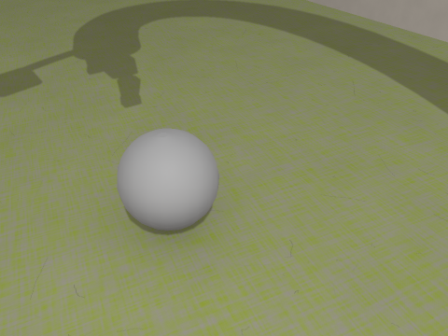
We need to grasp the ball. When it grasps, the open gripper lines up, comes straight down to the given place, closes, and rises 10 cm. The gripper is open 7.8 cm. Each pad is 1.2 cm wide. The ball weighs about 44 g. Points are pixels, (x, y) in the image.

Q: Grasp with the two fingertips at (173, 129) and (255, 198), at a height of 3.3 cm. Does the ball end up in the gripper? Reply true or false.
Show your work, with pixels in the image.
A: Way in: clear.
The fingers overlap it by 1.4 cm from their tips.
They meet a corner or a slope.
That's too steep for friction to hold.
Answer: false
